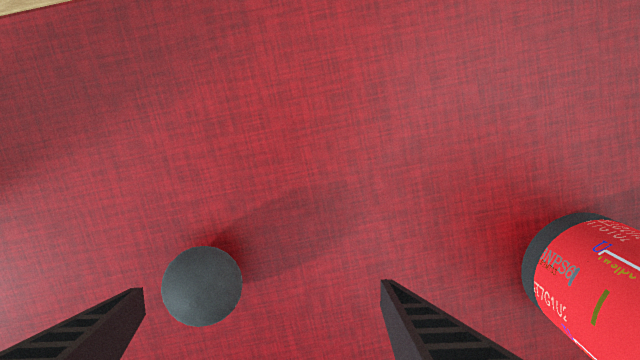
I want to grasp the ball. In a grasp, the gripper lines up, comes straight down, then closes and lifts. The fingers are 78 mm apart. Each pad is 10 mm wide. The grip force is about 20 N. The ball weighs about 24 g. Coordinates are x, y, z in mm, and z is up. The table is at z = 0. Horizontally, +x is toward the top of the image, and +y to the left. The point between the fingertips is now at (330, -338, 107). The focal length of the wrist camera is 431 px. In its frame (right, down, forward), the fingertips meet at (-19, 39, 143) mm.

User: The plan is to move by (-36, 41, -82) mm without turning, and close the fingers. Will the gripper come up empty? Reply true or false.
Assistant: false

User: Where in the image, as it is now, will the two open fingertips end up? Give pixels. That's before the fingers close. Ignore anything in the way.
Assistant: (127, 290) and (275, 286)

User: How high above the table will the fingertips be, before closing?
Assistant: 25 mm

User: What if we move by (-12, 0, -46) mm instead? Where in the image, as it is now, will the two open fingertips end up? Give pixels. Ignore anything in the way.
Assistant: (184, 274) and (361, 269)

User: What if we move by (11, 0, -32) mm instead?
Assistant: (171, 235) and (367, 230)
